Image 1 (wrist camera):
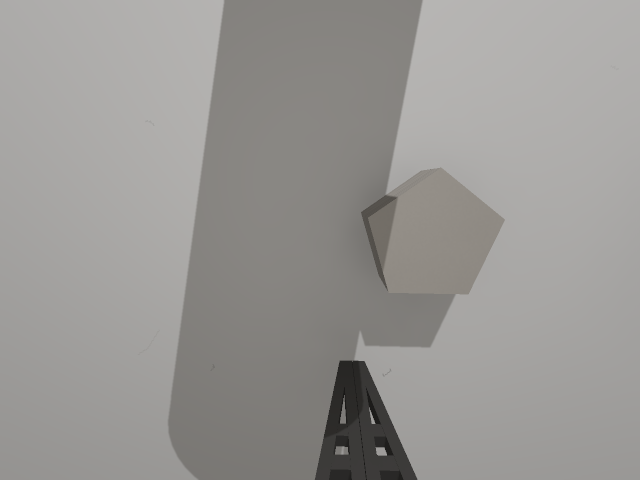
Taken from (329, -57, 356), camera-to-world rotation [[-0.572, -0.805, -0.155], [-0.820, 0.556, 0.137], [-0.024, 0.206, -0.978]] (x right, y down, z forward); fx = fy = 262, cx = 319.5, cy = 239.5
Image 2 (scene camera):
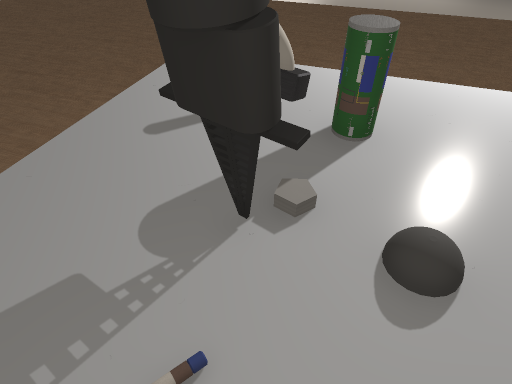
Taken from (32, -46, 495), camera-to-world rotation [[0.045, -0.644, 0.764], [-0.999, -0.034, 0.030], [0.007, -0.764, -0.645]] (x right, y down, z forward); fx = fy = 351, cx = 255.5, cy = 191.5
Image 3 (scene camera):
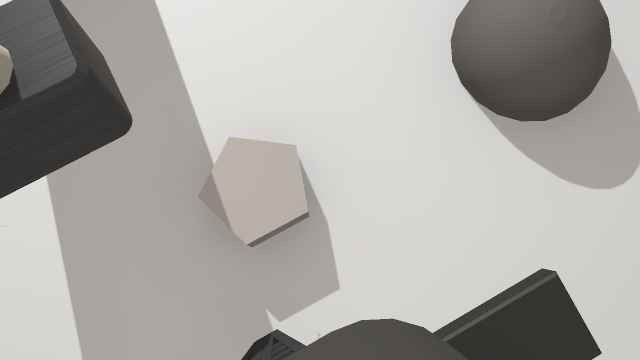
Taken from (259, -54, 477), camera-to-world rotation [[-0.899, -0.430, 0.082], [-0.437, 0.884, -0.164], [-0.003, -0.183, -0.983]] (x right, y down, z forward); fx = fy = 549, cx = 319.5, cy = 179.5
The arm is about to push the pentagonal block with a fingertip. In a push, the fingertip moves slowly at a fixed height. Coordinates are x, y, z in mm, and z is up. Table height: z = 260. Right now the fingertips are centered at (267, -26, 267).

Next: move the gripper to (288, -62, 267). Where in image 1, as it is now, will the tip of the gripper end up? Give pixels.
(403, 270)

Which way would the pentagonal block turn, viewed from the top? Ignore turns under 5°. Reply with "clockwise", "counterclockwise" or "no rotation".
no rotation
